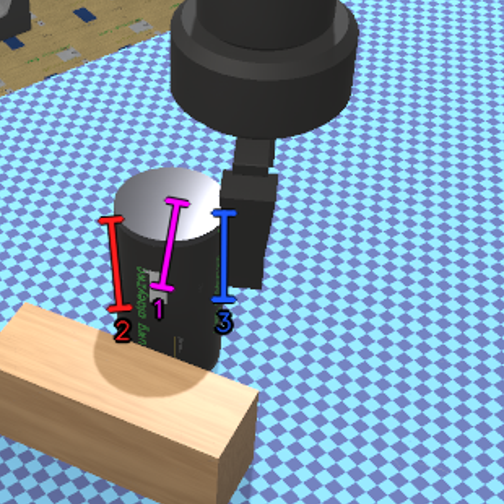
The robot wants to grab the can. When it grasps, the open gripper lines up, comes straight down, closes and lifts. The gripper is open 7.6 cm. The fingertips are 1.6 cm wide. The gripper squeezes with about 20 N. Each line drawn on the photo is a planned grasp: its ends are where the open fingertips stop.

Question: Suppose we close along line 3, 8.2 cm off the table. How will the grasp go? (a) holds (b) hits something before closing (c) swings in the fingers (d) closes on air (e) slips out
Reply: e
